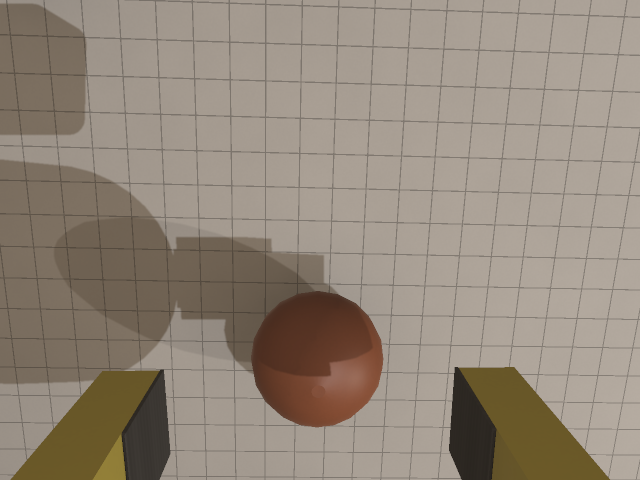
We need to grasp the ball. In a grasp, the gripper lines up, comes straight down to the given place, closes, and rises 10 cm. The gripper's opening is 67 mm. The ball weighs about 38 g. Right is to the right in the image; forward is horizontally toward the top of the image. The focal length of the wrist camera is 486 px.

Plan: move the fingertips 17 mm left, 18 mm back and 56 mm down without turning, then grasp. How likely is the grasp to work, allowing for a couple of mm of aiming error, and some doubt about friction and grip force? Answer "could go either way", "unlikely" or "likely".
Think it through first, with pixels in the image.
Open fingertips: (166, 368) and (355, 366)
Their height above the table: 35 mm
Way in: a finger hits the ball at (358, 384).
Answer: unlikely
